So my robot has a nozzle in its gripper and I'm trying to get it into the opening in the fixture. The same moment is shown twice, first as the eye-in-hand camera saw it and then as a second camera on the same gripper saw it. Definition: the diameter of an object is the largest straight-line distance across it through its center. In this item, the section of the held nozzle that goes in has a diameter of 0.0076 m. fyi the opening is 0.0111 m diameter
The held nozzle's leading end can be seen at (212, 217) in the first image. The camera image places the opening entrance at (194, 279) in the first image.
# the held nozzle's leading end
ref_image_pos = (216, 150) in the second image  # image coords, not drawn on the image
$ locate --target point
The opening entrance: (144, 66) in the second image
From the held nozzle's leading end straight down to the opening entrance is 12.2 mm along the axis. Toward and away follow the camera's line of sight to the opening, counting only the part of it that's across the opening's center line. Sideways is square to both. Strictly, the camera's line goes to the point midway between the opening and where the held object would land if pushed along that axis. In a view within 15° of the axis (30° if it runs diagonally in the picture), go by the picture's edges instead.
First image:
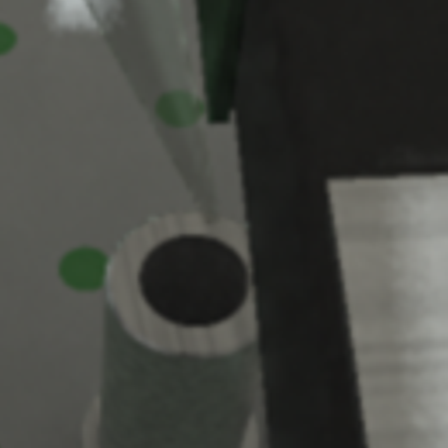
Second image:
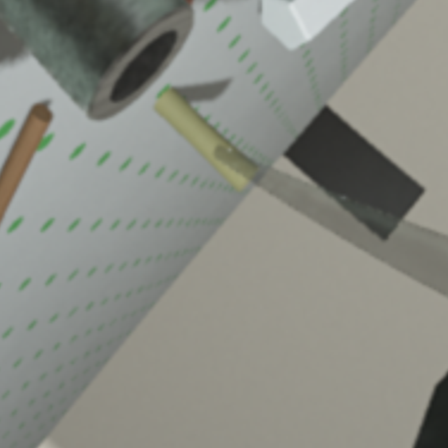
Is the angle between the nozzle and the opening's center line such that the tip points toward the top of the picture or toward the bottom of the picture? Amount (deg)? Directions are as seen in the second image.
down, 14°
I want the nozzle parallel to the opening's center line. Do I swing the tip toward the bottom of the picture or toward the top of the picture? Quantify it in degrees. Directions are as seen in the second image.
up, 14°
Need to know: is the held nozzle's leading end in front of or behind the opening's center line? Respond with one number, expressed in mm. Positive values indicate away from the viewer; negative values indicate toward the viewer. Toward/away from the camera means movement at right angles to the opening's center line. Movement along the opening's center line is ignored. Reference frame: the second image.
-0.5
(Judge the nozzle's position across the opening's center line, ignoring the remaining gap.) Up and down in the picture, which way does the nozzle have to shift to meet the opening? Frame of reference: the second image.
Up
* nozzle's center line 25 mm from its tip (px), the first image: (147, 39)
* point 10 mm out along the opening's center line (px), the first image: (202, 223)
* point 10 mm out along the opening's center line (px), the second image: (208, 129)
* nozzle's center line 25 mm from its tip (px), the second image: (424, 255)
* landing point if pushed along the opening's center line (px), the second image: (137, 72)
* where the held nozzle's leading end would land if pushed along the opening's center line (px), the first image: (202, 287)
